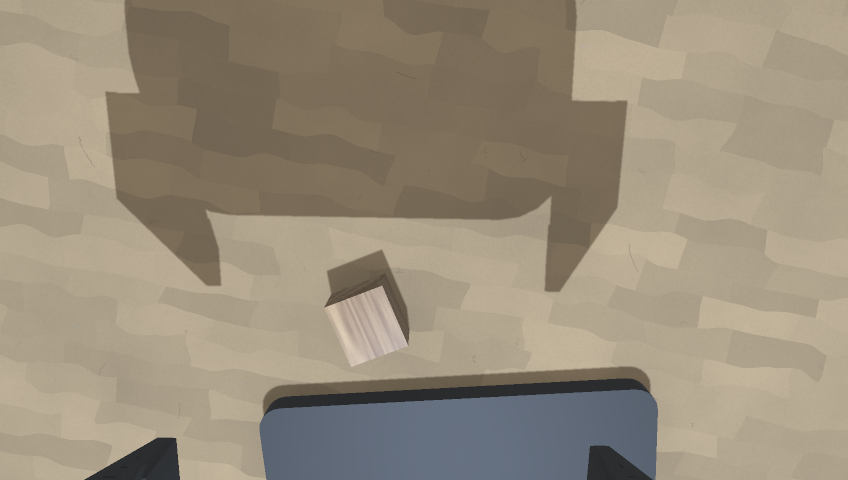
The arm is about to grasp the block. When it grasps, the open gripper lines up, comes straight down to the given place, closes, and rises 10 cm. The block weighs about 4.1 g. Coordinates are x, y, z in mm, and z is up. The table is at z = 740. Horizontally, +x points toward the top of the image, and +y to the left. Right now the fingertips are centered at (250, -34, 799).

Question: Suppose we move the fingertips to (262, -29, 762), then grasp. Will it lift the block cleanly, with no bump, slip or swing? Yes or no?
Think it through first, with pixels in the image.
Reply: Open fingertips: (209, 356) and (541, 362)
Their height above the table: 22 mm
Way in: clear.
Between the pads: nothing. They close 8 mm short of it.
Answer: No
